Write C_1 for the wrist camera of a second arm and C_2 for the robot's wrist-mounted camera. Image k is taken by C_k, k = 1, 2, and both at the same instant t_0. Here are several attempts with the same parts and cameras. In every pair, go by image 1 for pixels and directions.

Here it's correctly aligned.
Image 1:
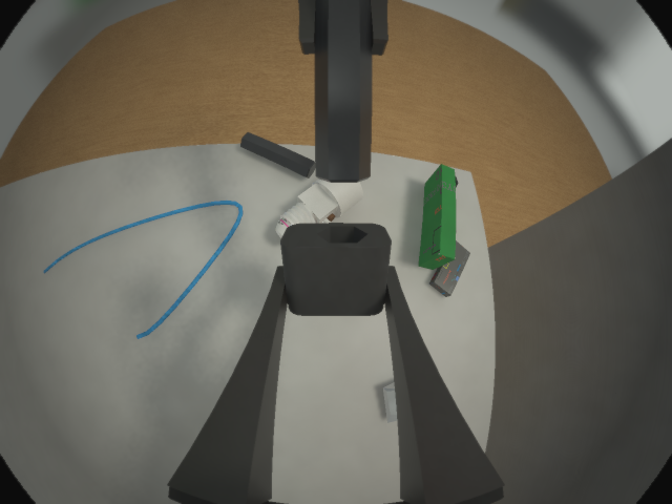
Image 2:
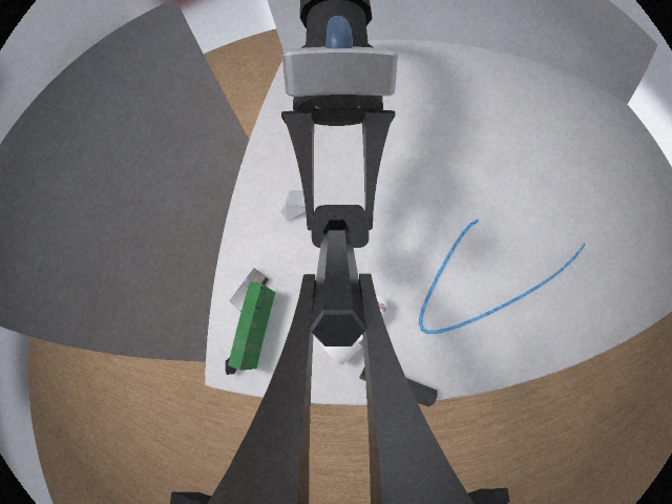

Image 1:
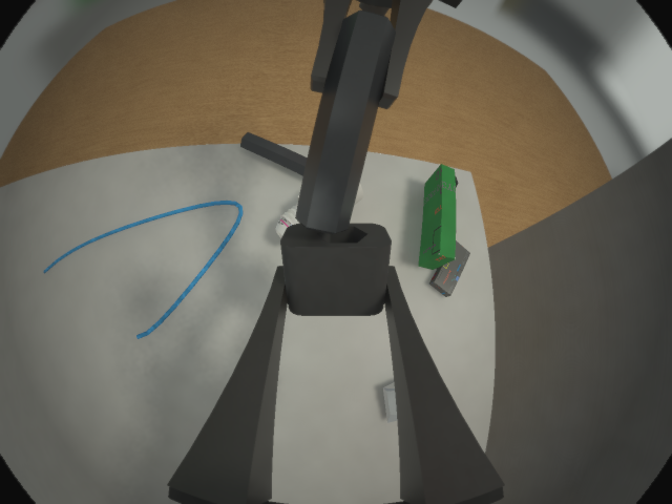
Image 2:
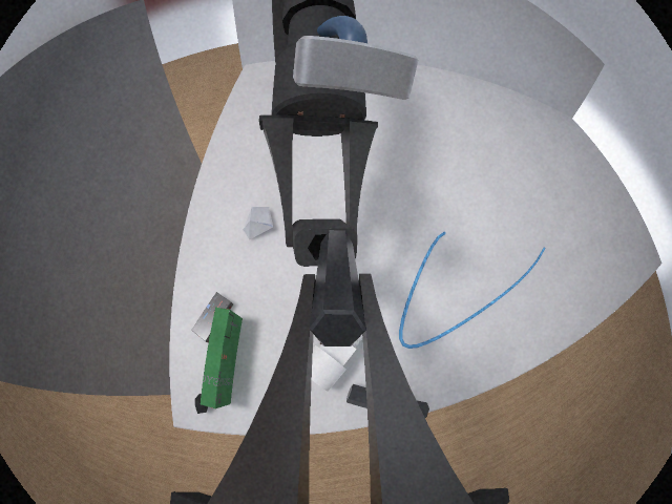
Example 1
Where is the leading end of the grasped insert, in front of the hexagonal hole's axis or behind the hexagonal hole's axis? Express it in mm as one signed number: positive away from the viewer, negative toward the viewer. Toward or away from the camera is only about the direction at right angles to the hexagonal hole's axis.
-4.6

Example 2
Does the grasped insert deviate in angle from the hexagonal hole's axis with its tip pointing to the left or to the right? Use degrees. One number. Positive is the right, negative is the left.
-13

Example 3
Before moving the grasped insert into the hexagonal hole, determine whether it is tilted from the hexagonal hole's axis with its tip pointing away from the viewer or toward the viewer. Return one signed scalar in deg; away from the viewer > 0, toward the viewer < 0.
-5

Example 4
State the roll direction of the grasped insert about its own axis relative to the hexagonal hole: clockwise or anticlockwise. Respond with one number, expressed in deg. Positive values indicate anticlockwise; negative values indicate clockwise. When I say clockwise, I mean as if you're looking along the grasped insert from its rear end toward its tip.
1

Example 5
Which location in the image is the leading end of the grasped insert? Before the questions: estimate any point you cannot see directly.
(321, 226)

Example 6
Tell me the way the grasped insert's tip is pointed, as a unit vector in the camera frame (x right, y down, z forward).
[-0.22, 0.91, 0.36]

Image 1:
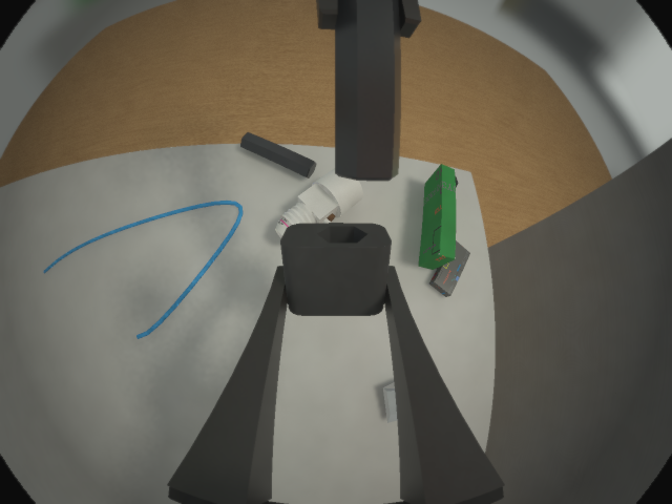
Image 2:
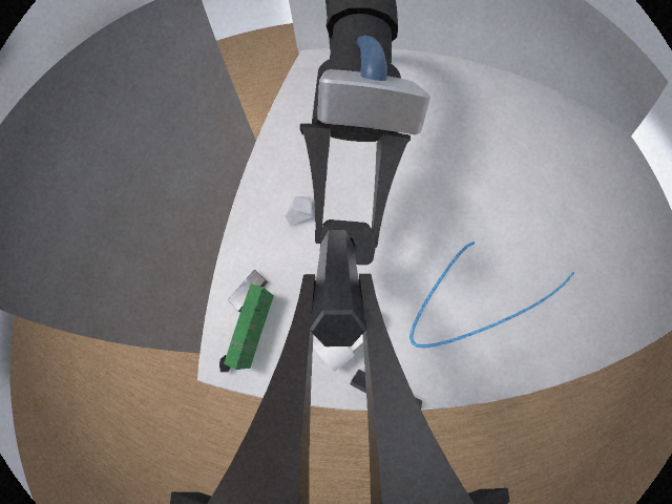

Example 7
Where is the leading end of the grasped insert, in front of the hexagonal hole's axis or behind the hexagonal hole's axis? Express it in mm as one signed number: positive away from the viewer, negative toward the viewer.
-14.7

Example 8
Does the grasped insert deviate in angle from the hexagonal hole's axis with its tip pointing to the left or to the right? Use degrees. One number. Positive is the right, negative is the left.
0

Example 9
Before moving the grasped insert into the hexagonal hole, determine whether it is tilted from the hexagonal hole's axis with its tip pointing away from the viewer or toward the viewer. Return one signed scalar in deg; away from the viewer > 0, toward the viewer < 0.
0

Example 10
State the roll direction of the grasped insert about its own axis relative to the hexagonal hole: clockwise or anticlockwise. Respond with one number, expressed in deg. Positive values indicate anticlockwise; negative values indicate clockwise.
6

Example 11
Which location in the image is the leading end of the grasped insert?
(367, 176)

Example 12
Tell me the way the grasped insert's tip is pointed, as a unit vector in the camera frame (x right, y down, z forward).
[0.00, 0.90, 0.45]

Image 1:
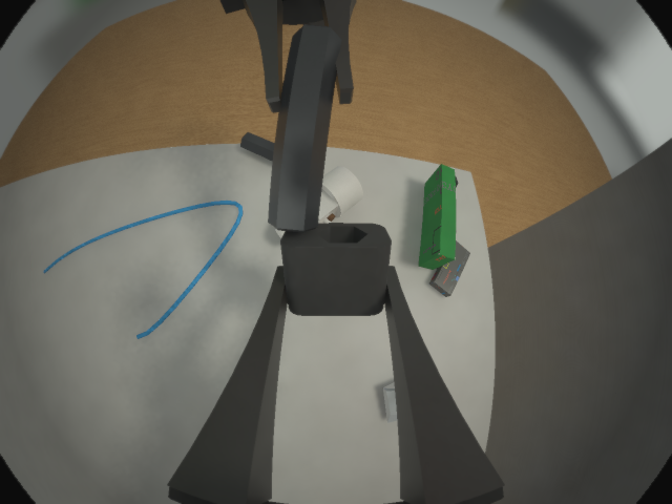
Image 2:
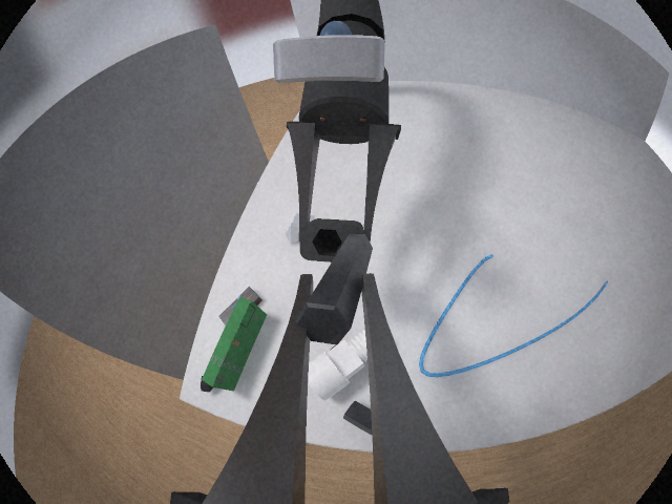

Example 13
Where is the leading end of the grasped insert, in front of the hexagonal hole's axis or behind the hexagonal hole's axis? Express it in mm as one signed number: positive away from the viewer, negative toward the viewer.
2.3

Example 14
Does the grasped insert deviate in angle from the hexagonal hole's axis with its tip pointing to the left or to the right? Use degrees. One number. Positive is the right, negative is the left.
-8

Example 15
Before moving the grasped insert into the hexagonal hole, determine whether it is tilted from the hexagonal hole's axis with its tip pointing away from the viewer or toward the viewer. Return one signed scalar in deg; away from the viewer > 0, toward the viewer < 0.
-8

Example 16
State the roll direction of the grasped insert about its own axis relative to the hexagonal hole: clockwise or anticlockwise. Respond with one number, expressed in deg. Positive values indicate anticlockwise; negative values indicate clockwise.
3

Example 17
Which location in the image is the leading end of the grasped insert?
(292, 227)

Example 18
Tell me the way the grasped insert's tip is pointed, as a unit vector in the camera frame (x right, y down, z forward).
[-0.12, 0.95, 0.30]
